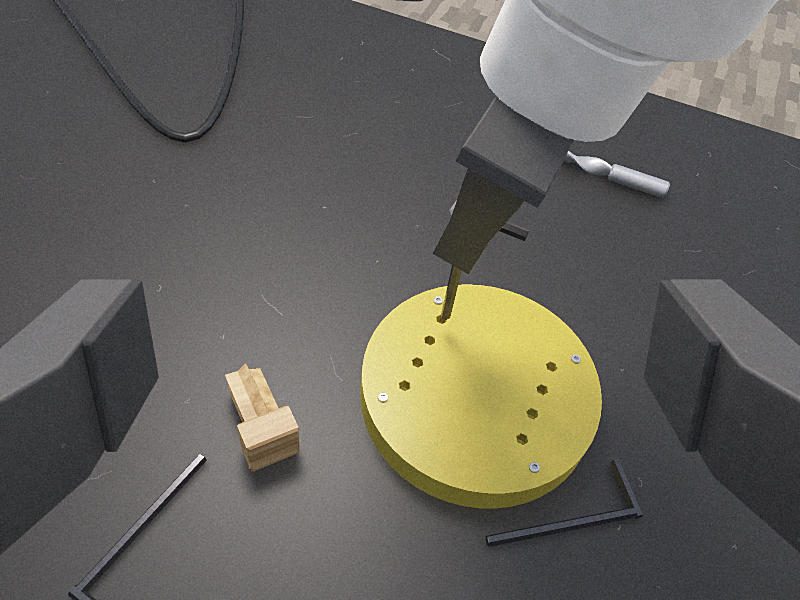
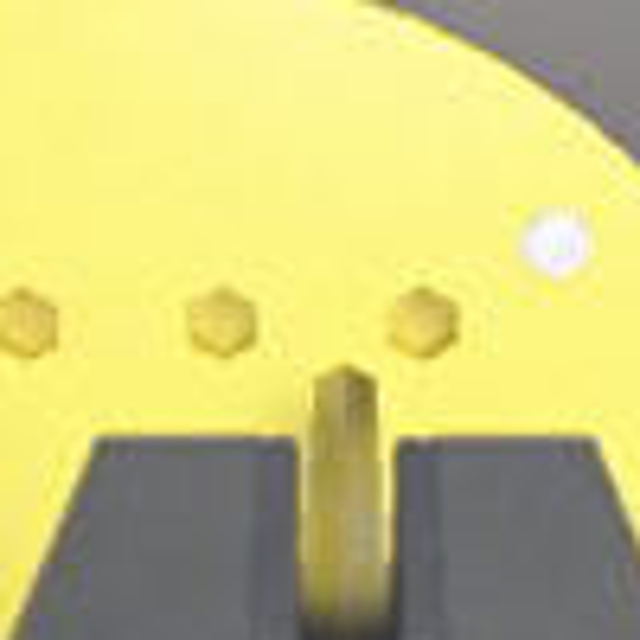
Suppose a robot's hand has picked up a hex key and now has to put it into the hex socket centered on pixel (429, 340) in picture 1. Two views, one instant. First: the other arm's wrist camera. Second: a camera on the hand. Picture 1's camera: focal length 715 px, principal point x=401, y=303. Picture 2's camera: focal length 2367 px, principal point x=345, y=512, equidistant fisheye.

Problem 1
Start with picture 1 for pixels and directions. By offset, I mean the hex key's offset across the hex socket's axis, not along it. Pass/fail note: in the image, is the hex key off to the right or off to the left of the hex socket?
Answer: Off to the right
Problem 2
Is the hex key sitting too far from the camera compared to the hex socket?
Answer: Yes
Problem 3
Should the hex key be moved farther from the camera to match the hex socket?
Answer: No
